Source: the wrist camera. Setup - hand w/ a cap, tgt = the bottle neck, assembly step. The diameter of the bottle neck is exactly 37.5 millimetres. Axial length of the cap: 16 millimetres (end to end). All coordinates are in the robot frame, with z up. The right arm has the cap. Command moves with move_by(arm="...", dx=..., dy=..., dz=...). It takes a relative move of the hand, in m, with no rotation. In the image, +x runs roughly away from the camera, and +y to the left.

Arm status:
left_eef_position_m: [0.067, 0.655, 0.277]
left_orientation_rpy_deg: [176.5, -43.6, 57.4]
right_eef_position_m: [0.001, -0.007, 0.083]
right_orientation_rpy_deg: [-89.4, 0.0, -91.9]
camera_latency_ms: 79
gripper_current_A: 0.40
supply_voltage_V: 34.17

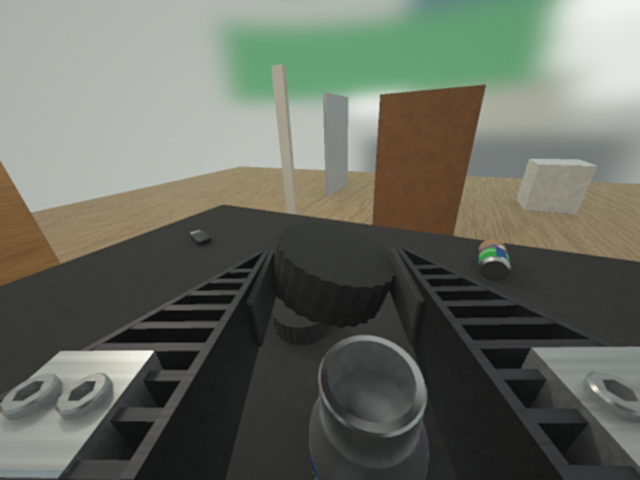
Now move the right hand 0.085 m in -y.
move_by(arm="right", dx=0.000, dy=-0.085, dz=0.000)
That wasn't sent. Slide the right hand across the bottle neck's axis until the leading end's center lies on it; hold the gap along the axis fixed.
move_by(arm="right", dx=-0.020, dy=-0.014, dz=0.000)
